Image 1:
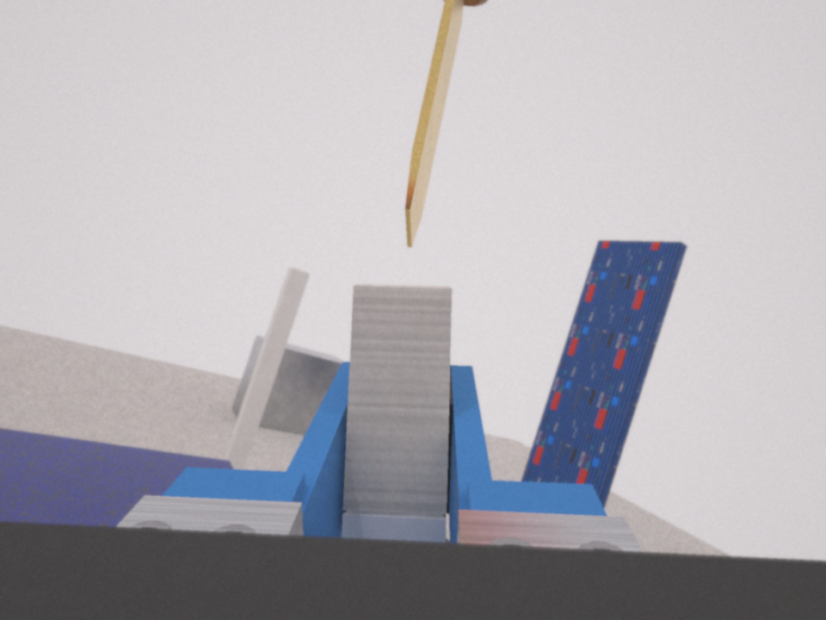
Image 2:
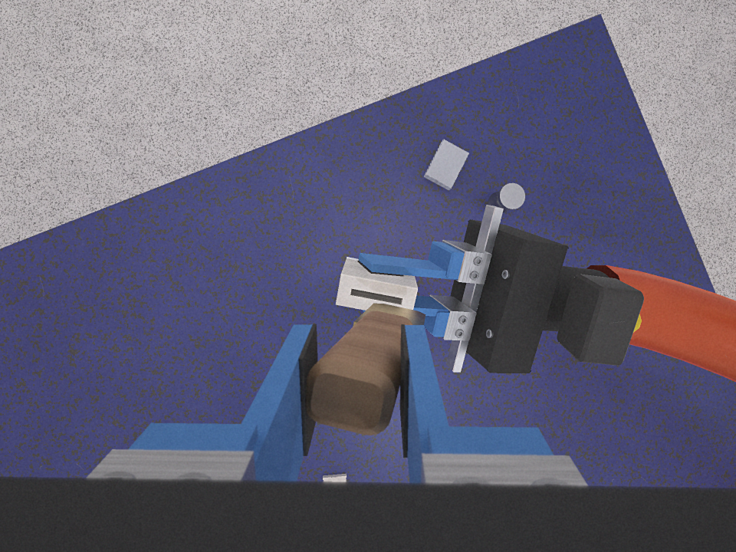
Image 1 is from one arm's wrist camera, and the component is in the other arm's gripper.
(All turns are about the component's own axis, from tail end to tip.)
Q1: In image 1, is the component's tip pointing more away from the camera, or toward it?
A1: toward

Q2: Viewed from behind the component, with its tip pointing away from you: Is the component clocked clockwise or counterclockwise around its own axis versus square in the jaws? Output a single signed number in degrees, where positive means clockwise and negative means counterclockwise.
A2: 11

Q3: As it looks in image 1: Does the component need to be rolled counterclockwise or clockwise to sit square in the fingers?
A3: clockwise

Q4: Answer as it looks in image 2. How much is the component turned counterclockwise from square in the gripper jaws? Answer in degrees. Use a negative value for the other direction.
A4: -11
